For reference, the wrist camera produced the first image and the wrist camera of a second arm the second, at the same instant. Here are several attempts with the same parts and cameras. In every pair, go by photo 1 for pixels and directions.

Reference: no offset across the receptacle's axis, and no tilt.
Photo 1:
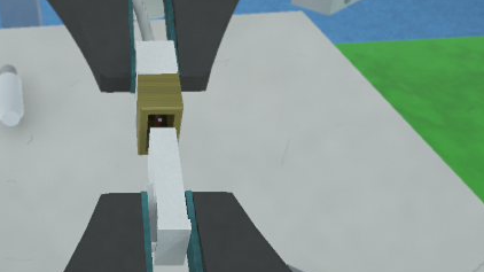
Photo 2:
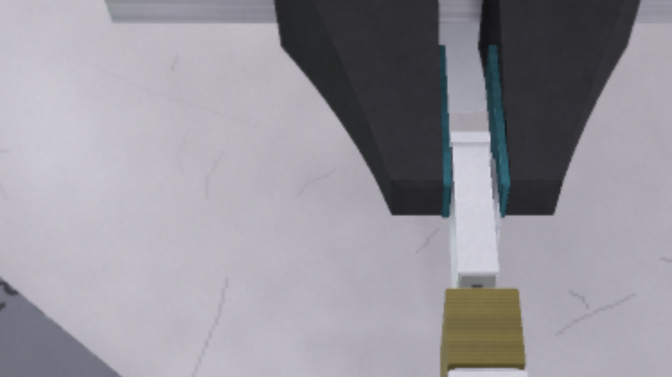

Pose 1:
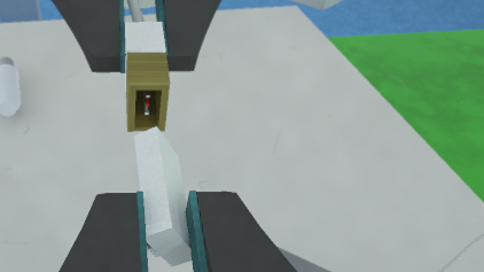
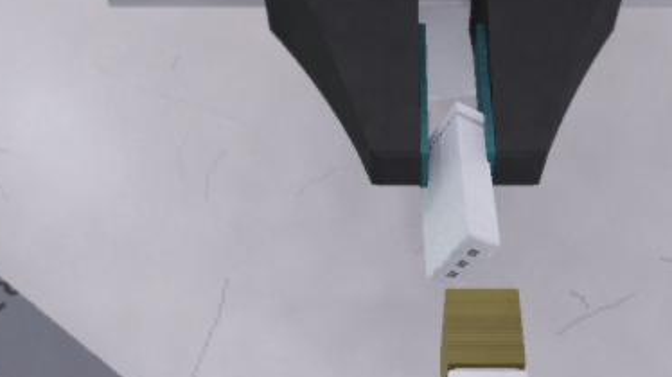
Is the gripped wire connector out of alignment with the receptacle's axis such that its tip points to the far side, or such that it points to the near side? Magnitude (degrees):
0.3 degrees to the near side

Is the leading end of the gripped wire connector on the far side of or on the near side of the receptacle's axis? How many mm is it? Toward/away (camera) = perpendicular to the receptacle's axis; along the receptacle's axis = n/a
0.9 mm to the far side

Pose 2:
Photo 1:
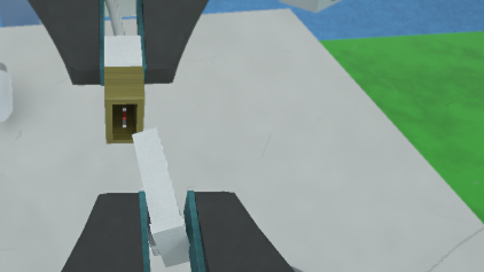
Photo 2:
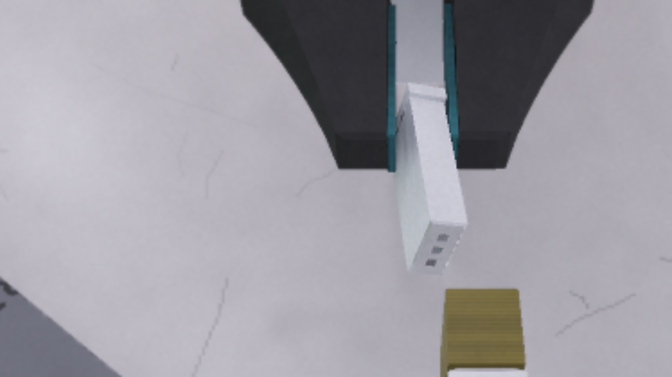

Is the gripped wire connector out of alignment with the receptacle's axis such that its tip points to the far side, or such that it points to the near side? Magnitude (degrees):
1.2 degrees to the far side

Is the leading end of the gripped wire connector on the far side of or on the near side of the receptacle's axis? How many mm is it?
1.9 mm to the near side

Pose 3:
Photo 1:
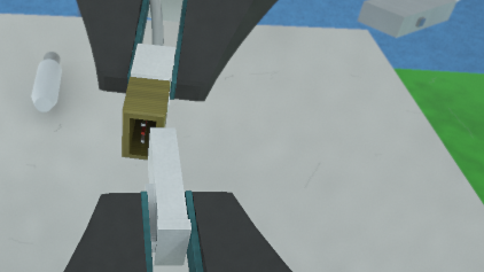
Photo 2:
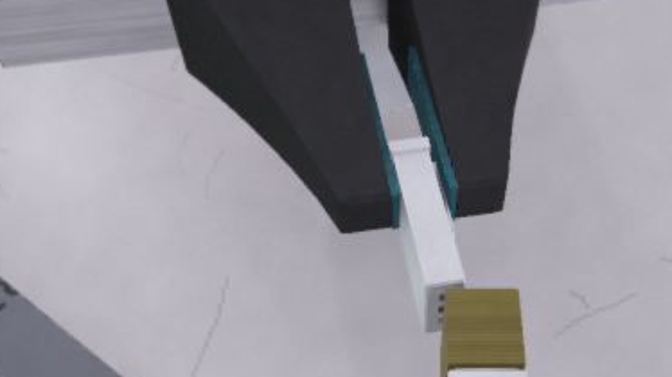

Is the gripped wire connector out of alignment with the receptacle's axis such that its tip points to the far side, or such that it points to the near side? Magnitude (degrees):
1.3 degrees to the far side

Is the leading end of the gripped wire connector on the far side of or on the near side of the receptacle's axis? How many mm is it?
0.7 mm to the near side

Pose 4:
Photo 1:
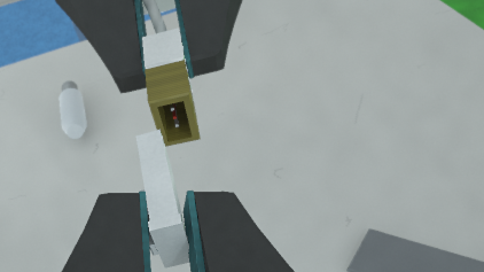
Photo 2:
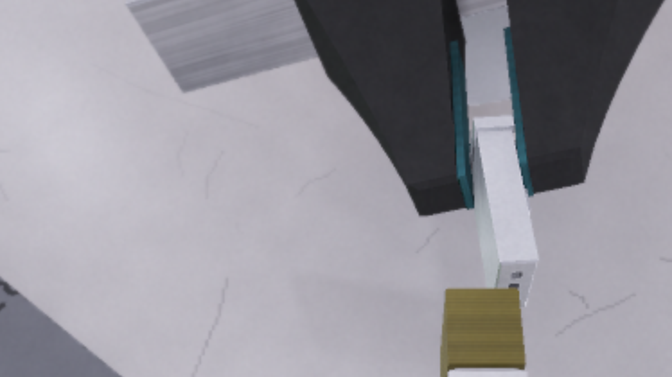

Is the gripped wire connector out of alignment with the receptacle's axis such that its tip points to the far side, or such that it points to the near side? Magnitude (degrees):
3.7 degrees to the far side

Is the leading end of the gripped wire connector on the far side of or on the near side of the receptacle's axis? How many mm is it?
1.2 mm to the far side

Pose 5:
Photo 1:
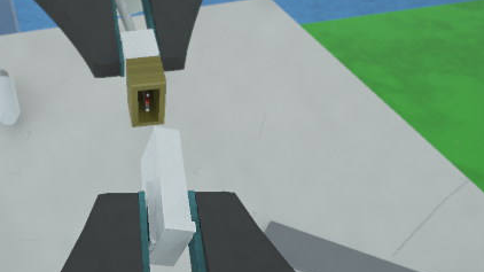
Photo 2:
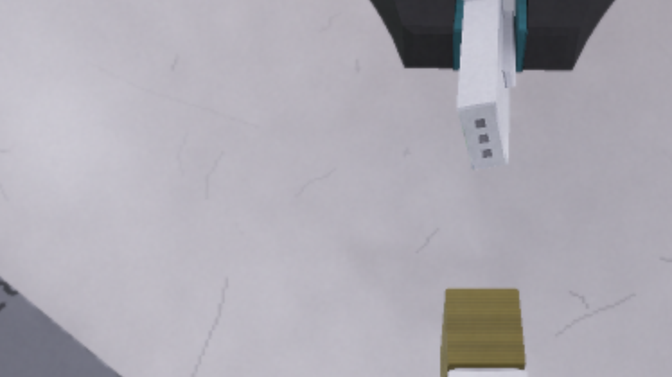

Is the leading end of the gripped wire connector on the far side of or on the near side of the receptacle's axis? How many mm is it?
9.7 mm to the near side
